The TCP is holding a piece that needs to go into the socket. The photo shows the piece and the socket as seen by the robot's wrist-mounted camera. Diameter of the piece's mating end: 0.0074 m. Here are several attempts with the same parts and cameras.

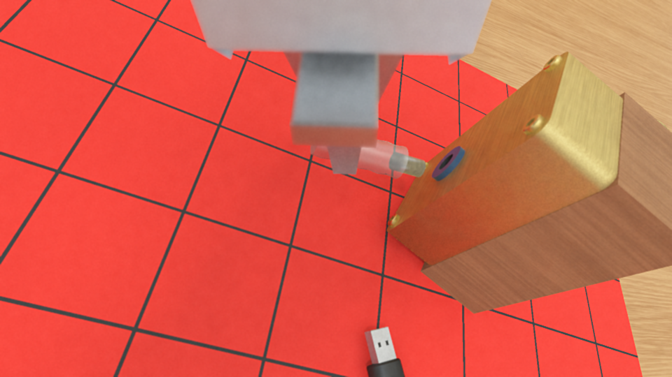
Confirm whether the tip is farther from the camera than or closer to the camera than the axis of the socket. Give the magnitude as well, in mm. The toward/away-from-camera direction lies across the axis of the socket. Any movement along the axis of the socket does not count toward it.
closer, 4.9 mm
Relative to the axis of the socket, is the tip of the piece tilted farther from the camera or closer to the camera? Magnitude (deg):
farther, 19°
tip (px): [420, 168]
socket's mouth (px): [445, 161]
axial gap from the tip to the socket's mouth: 7.1 mm

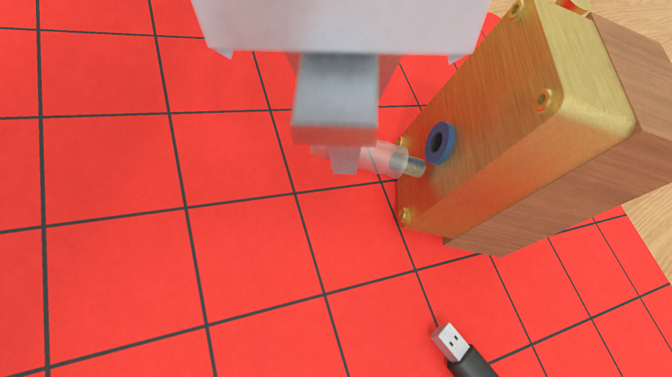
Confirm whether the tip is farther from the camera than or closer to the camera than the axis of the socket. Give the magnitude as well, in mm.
farther, 5.3 mm
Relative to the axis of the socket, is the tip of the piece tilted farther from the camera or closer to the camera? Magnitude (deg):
farther, 1°
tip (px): [420, 168]
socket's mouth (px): [436, 142]
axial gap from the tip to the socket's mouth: 0.2 mm

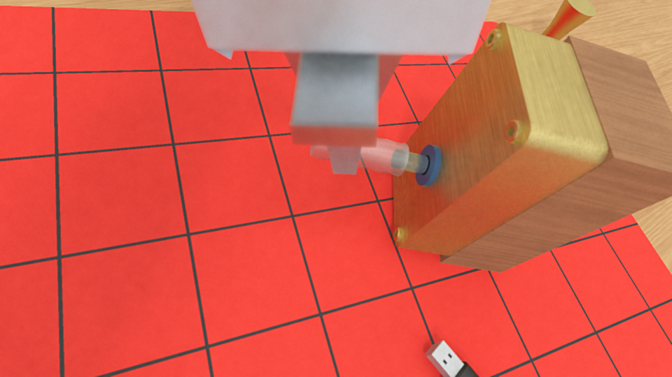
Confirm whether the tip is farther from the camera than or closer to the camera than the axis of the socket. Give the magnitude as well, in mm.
0.0 mm
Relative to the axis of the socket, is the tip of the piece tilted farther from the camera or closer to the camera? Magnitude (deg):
0°
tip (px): [424, 165]
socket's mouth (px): [425, 165]
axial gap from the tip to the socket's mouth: 0.4 mm

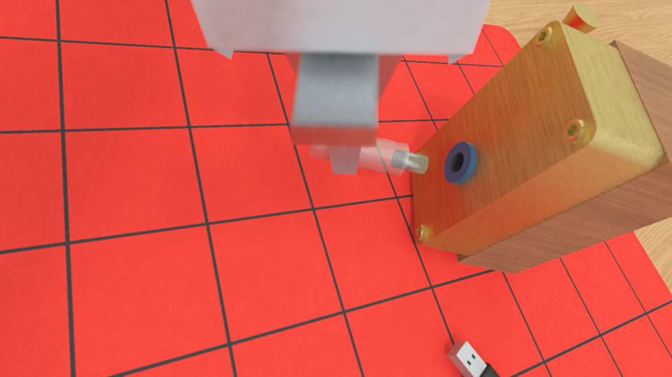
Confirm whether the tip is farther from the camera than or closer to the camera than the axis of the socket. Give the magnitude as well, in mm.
farther, 5.2 mm
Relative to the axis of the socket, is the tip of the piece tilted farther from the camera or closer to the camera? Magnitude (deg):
closer, 5°
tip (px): [424, 164]
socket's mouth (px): [456, 162]
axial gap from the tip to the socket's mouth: 10.5 mm

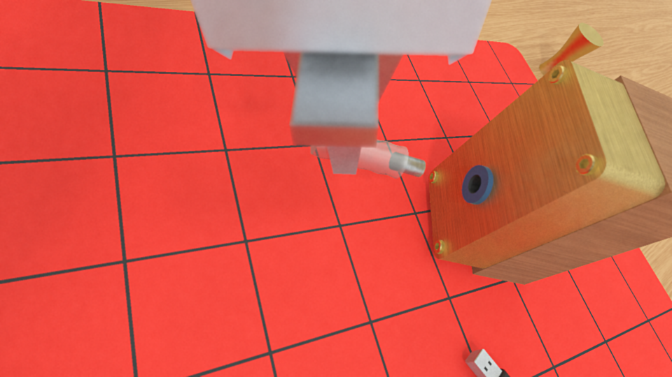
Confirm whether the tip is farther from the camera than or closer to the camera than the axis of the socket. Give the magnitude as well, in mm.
0.0 mm
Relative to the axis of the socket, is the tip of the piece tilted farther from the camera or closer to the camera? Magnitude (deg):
0°
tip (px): [420, 168]
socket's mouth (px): [474, 184]
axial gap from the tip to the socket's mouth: 26.7 mm

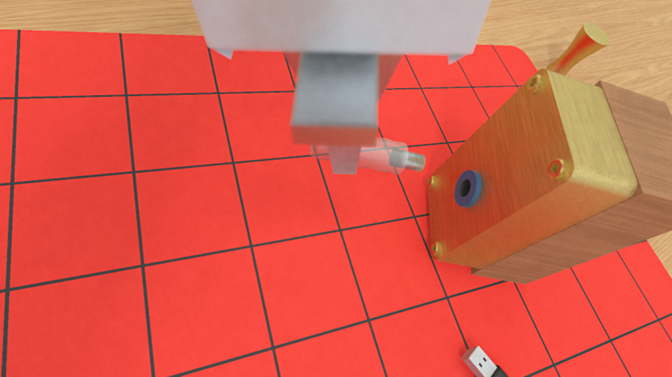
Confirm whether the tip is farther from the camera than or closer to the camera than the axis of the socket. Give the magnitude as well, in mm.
closer, 8.6 mm
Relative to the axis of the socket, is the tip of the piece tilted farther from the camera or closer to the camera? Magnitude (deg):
farther, 6°
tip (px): [420, 163]
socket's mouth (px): [465, 188]
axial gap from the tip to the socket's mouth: 27.7 mm

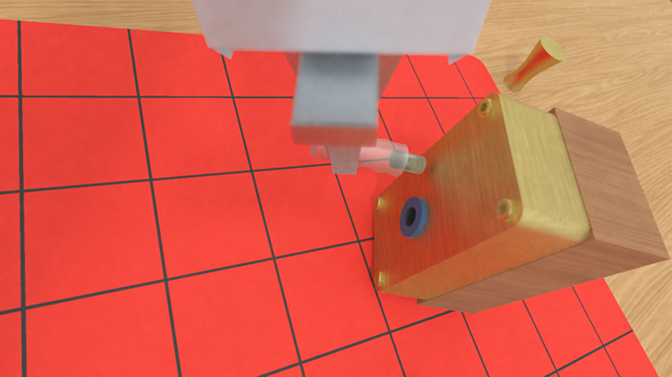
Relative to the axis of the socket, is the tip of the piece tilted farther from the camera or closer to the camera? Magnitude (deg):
closer, 1°
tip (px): [421, 165]
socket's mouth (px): [410, 216]
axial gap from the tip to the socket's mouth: 0.5 mm

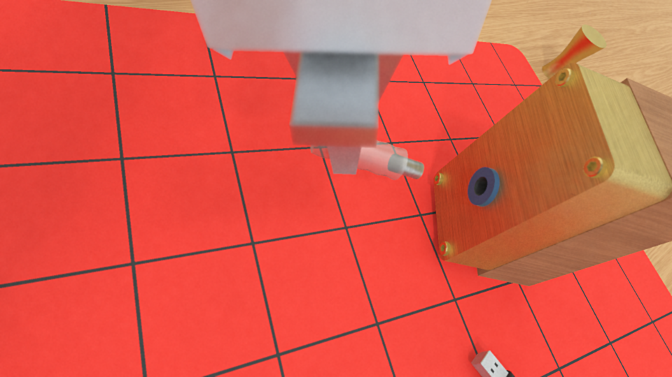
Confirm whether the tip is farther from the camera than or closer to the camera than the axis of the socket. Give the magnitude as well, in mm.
farther, 1.5 mm
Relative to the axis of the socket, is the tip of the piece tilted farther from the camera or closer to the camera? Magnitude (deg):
farther, 2°
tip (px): [418, 171]
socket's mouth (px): [480, 186]
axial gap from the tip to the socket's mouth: 29.5 mm
